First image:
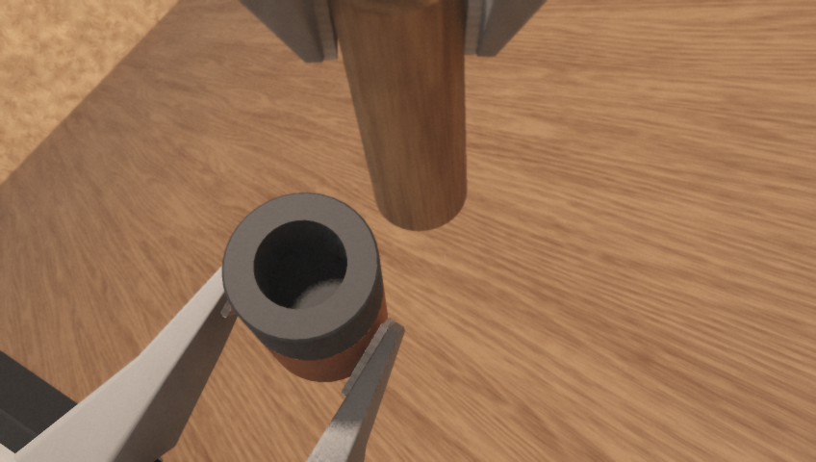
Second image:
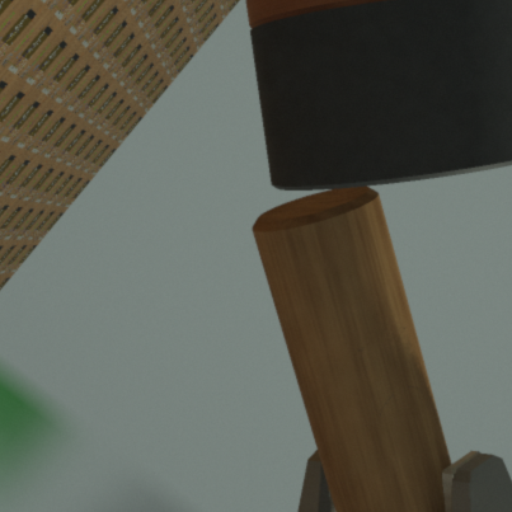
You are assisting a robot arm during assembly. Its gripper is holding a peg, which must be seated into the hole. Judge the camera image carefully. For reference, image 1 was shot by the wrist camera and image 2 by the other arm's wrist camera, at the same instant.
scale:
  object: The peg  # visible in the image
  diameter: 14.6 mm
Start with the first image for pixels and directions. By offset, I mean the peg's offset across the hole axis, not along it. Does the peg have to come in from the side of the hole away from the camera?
Yes

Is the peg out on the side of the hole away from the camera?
Yes

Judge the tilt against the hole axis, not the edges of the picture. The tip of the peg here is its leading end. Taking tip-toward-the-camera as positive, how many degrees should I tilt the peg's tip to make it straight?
-9 degrees

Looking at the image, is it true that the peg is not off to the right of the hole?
No

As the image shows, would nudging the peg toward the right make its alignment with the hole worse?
Yes

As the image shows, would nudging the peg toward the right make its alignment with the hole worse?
Yes

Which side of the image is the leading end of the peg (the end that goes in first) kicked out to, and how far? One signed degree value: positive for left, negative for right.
-2°

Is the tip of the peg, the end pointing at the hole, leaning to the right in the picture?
Yes
